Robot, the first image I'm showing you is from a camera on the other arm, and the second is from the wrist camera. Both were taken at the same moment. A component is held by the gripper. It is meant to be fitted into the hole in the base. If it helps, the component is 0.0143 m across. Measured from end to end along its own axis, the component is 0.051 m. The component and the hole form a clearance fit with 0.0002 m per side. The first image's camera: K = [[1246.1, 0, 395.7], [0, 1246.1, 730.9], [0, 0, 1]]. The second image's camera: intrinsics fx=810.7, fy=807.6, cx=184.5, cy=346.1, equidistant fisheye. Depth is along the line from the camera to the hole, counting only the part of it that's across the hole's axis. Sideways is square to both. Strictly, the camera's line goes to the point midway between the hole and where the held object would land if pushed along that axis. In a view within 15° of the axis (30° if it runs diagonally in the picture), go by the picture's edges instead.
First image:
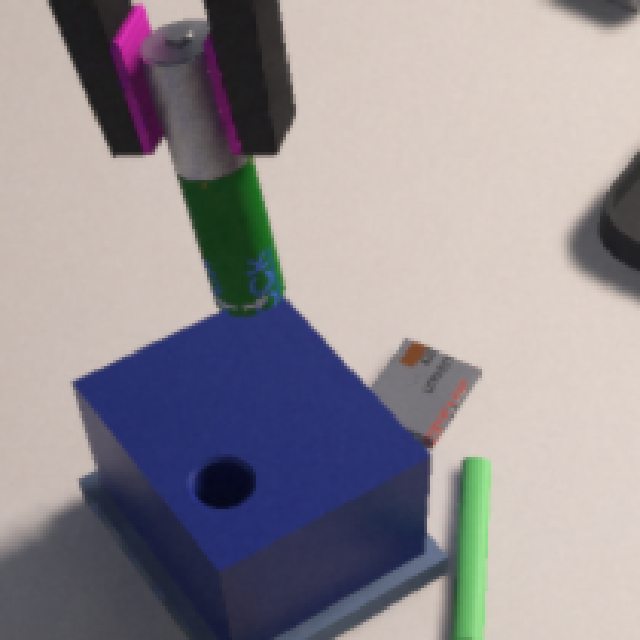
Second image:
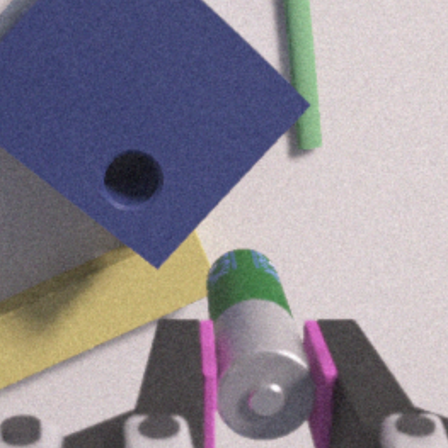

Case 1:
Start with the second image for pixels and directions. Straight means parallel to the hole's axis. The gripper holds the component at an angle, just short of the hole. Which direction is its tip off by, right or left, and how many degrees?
Right, 7 degrees
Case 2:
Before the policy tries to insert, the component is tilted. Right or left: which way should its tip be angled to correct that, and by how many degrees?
Left, 7 degrees
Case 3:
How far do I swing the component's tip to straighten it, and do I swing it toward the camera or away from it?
8°, toward the camera
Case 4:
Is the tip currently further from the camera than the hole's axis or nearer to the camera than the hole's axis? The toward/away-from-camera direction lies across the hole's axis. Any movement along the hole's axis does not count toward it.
Further
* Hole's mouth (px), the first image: (222, 482)
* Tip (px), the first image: (250, 294)
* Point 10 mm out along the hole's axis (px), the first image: (217, 455)
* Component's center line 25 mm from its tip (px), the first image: (218, 179)
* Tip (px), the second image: (242, 282)
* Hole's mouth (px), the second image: (132, 180)
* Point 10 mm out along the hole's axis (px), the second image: (136, 190)
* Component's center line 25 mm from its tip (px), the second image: (252, 330)
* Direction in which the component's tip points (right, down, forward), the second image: [0.00, -0.39, 0.92]
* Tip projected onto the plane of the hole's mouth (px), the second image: (183, 192)
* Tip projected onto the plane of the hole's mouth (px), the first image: (272, 504)
